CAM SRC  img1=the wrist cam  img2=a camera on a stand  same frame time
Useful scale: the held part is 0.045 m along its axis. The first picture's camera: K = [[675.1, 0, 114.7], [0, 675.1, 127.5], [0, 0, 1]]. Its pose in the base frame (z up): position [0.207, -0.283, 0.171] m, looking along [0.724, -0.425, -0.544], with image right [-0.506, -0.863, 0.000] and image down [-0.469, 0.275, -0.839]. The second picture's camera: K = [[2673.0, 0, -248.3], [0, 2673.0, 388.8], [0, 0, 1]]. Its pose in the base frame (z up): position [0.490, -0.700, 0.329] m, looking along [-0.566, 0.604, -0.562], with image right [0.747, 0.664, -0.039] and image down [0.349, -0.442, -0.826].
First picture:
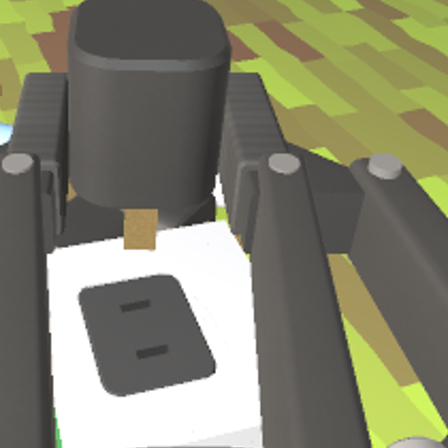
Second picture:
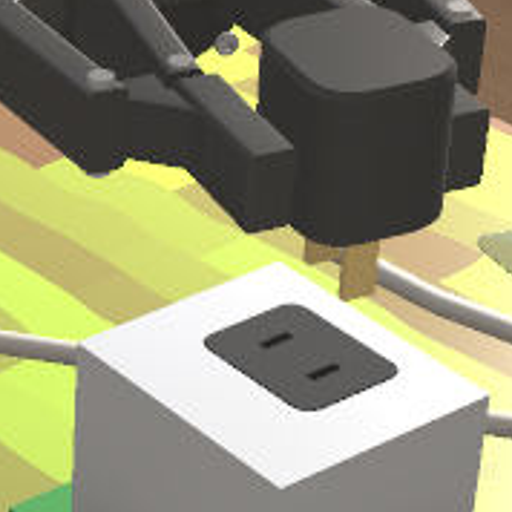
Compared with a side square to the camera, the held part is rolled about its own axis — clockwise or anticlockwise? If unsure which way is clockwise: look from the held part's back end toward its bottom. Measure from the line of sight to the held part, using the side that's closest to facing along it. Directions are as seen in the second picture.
Anticlockwise
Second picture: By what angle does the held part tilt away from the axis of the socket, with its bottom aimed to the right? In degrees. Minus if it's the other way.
1
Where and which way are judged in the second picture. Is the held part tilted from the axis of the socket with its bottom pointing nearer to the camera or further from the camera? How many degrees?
Further, 1°
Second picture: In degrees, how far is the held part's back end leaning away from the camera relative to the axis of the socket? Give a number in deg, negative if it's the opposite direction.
-1
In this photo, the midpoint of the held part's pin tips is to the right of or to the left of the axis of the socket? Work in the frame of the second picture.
Right
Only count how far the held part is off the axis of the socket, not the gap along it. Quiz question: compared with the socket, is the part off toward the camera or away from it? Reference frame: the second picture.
Toward it
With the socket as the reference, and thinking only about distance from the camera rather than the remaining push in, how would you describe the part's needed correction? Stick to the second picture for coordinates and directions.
Further from the camera
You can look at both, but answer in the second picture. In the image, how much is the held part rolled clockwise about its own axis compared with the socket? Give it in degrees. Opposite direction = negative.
14
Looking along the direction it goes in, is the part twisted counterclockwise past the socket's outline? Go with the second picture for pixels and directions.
No.
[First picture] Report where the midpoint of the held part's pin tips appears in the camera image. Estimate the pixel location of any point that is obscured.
(138, 227)
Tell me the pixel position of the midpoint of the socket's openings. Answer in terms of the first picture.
(144, 328)
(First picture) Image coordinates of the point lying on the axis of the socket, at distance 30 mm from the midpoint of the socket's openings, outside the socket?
(148, 220)
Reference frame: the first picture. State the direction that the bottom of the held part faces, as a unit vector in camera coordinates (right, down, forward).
[-0.02, 0.84, 0.54]
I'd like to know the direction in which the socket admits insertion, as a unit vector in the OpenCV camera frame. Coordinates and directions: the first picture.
[0.00, 0.84, 0.54]
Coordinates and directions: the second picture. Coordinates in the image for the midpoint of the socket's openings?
(299, 356)
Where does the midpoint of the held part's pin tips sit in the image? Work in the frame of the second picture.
(338, 279)
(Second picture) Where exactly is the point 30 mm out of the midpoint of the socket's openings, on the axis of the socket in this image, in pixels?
(312, 213)
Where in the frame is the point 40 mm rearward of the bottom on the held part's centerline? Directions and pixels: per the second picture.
(355, 76)
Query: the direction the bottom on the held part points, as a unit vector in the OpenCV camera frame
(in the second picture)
[0.05, 0.82, 0.57]
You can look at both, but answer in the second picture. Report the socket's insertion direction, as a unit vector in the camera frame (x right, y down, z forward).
[0.04, 0.83, 0.56]
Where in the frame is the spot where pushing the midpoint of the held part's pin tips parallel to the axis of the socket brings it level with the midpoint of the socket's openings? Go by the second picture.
(328, 378)
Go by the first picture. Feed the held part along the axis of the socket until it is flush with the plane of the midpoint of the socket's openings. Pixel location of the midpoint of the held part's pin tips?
(136, 298)
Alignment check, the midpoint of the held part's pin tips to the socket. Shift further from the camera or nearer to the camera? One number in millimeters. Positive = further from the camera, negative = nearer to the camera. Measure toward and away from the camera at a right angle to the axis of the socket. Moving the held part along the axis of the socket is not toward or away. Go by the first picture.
-8
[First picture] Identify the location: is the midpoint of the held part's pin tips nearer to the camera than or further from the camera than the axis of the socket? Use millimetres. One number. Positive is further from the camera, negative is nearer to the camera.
8
